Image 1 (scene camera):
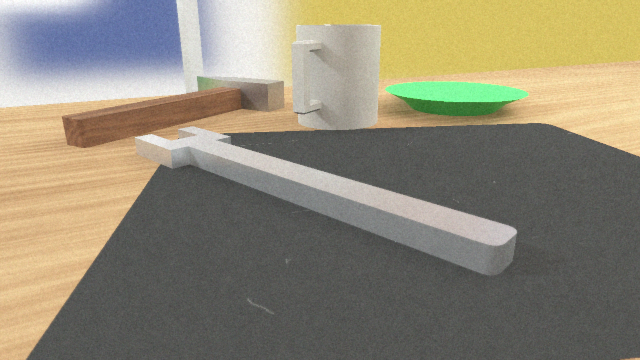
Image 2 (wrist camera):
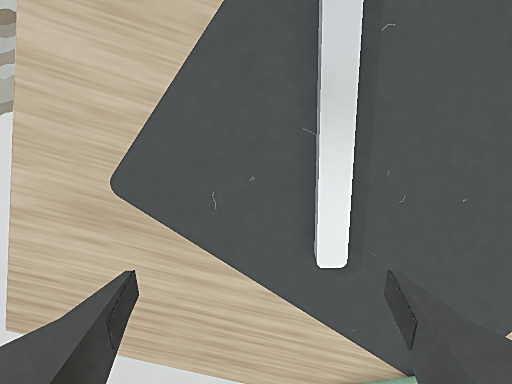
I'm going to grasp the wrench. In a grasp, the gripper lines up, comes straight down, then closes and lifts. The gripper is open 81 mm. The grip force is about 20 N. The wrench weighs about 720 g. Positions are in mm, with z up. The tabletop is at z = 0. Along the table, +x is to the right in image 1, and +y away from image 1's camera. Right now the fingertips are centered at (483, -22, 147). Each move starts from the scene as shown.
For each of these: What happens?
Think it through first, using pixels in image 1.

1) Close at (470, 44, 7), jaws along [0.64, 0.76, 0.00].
Open fingertips: (198, 197) and (300, 162)
Their height above the table: 7 mm
Way in: clear.
The fingers overlap it by 7 mm from their tips.
Width at the pads: 22 mm
Once gripped, the pads press on it head-on.
Weight: about 720 g
Center of mass: (267, 173), 0 mm horizontally from the middle of where it's gripped
The pads can hold that.
Answer: It's held firmly, and lifts cleanly.

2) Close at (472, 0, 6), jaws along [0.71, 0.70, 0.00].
Open fingertips: (172, 233) and (305, 187)
Their height above the table: 6 mm
Way in: a finger hits the wrench at (299, 174).
Answer: A finger hits the wrench on the way in.

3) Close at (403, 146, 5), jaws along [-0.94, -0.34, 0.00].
Open fingertips: (136, 142) and (239, 133)
Their height above the table: 5 mm
Way in: clear.
The fingers overlap it by 8 mm from their tips.
Width at the pads: 18 mm
Once gripped, the pads press on it about 15° from head-on.
Weight: about 720 g
Center of mass: (267, 173), 119 mm horizontally from the middle of where it's gripped
That's more twist than the pads can resist.
Answer: It swings in the fingers, since they grip too far from its center of mass.

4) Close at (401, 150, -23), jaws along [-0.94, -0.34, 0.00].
Open fingertips: (140, 175) and (239, 164)
Their height above the table: -23 mm
Way in: a finger hits the table at (136, 149).
Answer: A finger hits the table on the way in.

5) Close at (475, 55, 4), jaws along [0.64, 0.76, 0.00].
Open fingertips: (212, 194) and (308, 160)
Their height above the table: 4 mm
Way in: clear.
The fingers overlap it by 9 mm from their tips.
Width at the pads: 22 mm
Once gripped, the pads press on it head-on.
Weight: about 720 g
Center of mass: (267, 173), 3 mm horizontally from the middle of where it's gripped
The pads can hold that.
Answer: It's held firmly, and lifts cleanly.
